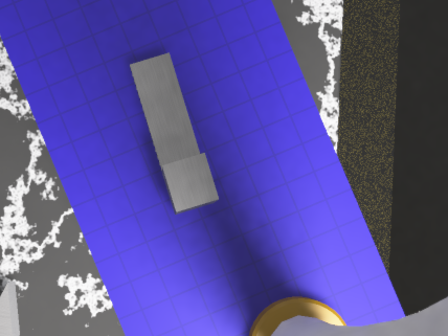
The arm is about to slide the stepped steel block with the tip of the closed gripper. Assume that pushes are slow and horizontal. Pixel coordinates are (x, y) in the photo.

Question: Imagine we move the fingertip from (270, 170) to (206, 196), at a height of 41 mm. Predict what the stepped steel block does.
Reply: It slides, and turns clockwise by about 15° (seen from above).

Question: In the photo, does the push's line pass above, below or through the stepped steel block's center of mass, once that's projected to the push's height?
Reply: Below it

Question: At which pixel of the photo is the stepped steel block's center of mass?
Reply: (179, 156)

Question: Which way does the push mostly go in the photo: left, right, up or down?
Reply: left
